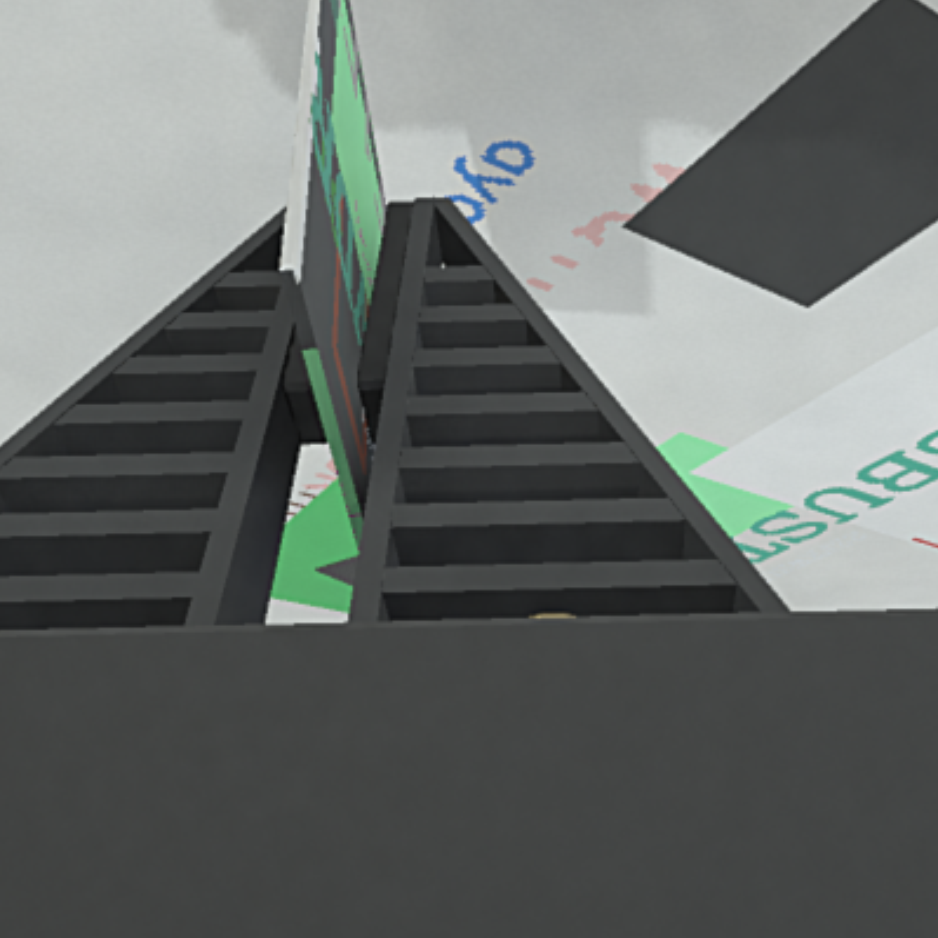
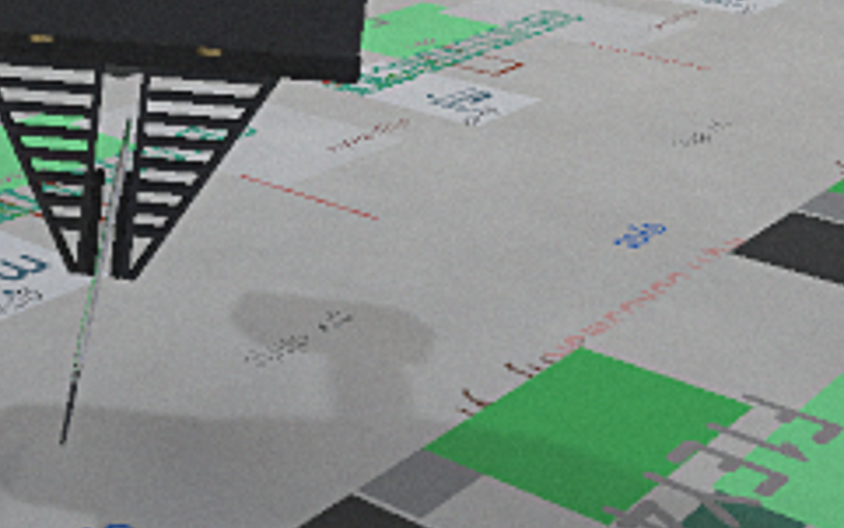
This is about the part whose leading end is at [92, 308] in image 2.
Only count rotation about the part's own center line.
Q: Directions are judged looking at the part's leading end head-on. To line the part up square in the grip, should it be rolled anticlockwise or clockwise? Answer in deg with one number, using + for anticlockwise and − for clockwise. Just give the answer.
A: +6
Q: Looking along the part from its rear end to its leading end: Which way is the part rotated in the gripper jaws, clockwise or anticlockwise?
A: anticlockwise
